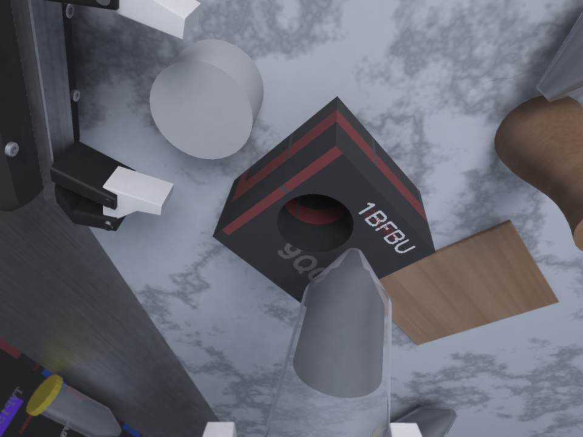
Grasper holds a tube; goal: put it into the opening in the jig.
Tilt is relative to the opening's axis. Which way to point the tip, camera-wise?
Toward the camera.

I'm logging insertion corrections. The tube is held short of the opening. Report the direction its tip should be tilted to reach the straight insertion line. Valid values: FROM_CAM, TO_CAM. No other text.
TO_CAM

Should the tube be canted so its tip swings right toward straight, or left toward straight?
Left

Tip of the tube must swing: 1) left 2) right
1

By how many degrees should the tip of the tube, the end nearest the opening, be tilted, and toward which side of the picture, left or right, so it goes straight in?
7° to the left

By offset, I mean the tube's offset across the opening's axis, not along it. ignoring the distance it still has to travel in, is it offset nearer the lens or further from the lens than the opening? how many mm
further from the lens, 3 mm

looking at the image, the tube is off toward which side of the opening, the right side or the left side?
the right side

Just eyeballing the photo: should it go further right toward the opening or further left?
It should go further left.

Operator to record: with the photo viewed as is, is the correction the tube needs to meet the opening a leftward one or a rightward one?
Leftward
